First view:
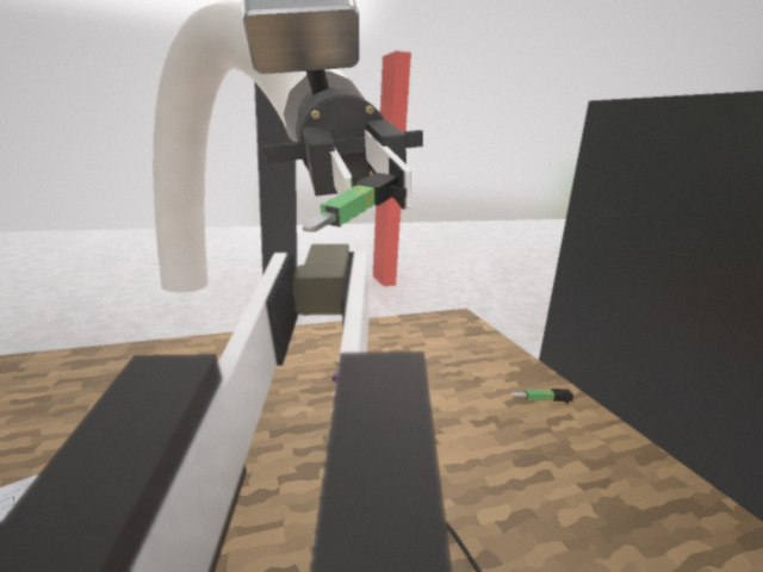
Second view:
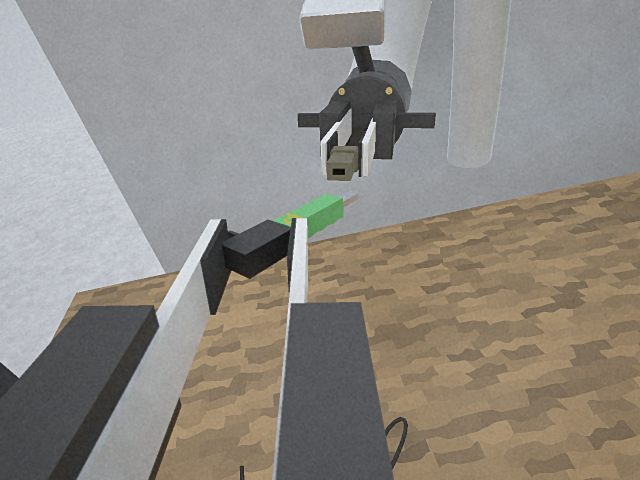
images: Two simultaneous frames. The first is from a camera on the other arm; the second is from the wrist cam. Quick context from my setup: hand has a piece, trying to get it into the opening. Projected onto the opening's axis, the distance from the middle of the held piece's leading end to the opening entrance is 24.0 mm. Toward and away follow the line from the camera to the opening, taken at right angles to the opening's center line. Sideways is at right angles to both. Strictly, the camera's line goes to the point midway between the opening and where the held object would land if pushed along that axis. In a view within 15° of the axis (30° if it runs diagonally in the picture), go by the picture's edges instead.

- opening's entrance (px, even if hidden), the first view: (330, 256)
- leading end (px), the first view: (306, 229)
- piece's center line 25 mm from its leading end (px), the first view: (342, 208)
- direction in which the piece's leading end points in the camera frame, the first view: [-0.46, 0.44, -0.77]
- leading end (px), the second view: (356, 192)
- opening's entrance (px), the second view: (338, 171)
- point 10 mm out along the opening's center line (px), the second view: (335, 178)
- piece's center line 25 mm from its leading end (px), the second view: (318, 213)
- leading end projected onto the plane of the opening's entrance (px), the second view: (363, 173)
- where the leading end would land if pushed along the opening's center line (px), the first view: (293, 259)
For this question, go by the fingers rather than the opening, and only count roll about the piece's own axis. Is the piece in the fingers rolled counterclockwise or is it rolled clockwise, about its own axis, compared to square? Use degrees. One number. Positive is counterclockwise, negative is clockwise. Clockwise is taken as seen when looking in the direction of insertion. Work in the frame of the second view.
4
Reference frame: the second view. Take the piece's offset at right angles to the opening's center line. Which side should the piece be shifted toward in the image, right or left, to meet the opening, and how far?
Left, 10.9 mm
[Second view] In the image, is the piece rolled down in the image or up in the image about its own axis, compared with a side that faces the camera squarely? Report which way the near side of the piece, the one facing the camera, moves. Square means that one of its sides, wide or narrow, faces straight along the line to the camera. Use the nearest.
down
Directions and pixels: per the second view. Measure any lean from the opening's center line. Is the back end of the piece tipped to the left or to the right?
left
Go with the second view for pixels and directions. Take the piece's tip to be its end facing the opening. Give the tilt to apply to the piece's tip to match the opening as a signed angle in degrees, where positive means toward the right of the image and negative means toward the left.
-25°
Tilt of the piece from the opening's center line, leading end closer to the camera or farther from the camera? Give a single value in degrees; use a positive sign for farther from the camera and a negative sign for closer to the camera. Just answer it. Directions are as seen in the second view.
-11
